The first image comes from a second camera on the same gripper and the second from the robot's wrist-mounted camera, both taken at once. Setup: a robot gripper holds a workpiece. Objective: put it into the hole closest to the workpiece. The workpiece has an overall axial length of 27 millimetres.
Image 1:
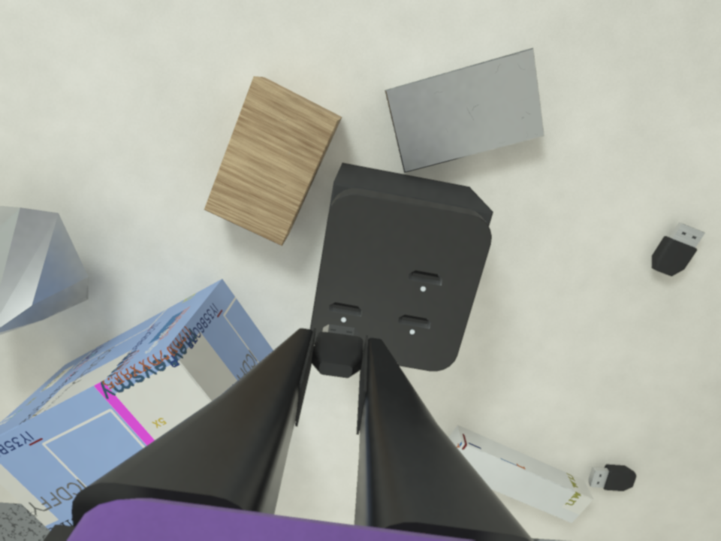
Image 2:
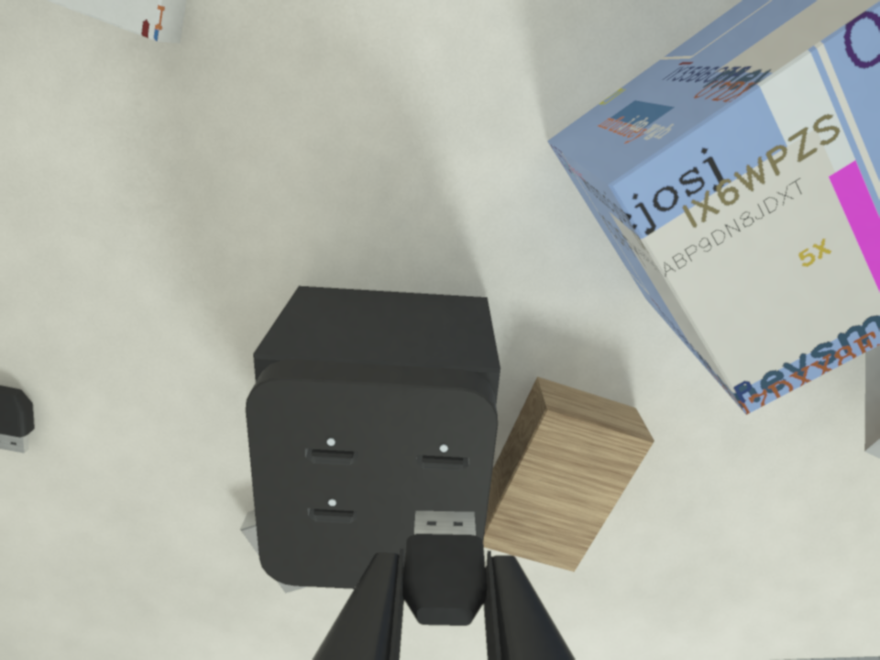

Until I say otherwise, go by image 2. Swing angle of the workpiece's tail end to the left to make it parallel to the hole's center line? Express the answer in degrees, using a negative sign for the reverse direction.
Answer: 0

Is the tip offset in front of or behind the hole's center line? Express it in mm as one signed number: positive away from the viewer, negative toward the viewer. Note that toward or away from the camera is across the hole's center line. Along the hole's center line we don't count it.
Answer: 0.5

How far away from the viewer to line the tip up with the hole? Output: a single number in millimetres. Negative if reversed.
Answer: -0.5

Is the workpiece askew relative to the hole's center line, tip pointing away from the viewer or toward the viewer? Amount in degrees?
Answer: 0 degrees
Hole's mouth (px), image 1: (345, 308)
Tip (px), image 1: (341, 330)
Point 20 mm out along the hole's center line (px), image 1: (342, 331)
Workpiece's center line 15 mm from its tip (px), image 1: (338, 351)
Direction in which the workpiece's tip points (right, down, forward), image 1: [0.03, -0.36, 0.93]
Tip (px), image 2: (444, 518)
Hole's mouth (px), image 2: (442, 463)
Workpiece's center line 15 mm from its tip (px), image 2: (444, 567)
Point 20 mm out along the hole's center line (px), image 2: (442, 515)
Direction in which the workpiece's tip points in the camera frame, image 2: [0.01, -0.42, 0.91]
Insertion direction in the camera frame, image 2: [0.01, -0.42, 0.91]
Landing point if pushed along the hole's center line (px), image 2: (444, 464)
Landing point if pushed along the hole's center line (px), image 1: (344, 307)
